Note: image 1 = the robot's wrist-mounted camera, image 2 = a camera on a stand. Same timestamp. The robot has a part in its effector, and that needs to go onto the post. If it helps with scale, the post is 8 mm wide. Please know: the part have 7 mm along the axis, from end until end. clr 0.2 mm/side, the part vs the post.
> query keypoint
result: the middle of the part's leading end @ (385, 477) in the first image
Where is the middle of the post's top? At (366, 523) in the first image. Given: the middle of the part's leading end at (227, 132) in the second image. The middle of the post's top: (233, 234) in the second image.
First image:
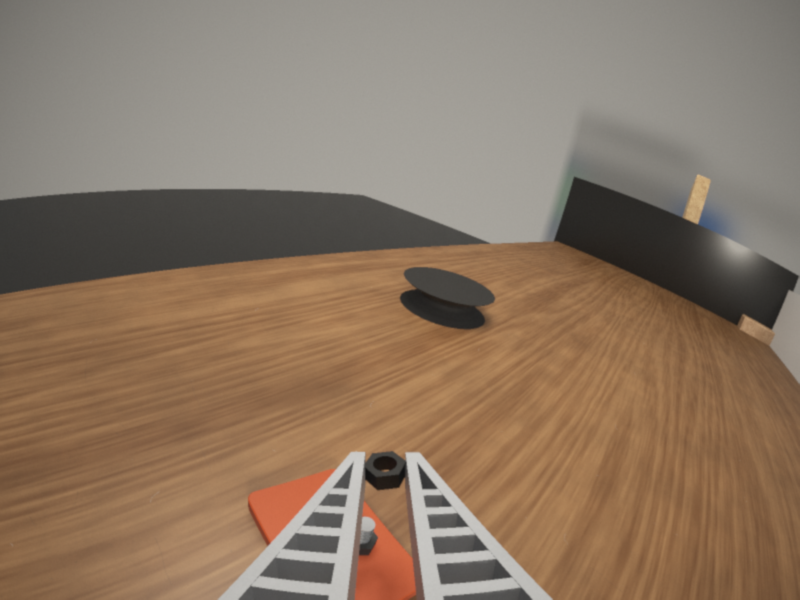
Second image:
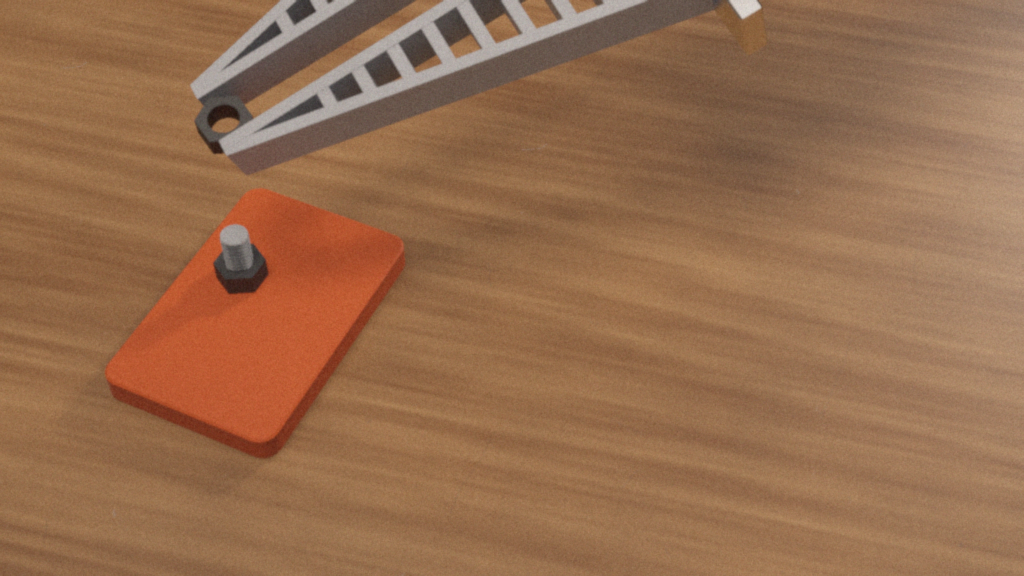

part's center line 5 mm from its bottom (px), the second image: (224, 122)

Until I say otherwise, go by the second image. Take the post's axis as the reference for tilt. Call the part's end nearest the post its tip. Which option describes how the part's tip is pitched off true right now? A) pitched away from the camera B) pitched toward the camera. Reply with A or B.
A

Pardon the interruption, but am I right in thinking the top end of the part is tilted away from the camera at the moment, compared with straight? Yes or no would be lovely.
No
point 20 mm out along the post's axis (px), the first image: (375, 496)
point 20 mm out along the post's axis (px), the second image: (222, 183)
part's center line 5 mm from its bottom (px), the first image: (385, 467)
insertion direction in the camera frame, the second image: [0.00, 0.64, 0.77]
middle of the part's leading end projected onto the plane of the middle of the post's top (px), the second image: (247, 228)

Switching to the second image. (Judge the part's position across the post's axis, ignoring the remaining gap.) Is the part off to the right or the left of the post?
It's off to the right.

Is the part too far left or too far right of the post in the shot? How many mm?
Right, 3.9 mm

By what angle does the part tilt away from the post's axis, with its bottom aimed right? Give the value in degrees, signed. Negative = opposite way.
+3

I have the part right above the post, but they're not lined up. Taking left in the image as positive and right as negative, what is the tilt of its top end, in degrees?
3°
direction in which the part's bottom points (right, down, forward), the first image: [0.02, 0.96, 0.28]

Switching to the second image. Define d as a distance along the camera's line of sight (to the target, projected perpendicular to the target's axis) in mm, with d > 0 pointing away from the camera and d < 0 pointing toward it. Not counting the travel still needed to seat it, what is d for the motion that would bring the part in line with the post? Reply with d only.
-1.3

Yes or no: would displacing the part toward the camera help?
Yes
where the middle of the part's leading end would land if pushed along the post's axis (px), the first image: (367, 531)

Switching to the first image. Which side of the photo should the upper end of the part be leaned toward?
The right.

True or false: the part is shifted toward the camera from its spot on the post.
True

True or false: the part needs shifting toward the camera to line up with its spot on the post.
False
